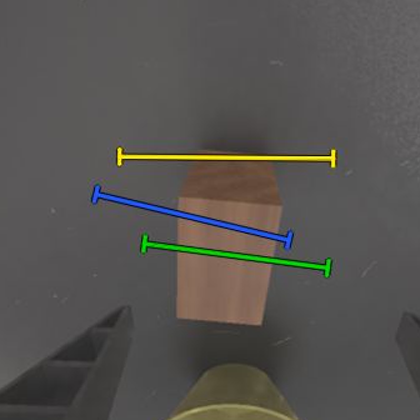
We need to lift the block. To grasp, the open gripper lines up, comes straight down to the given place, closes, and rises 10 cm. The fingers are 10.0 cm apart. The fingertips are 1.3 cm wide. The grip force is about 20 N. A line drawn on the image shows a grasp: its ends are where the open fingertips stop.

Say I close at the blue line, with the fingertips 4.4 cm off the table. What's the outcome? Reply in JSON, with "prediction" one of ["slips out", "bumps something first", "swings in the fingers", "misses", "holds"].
{"prediction": "holds"}
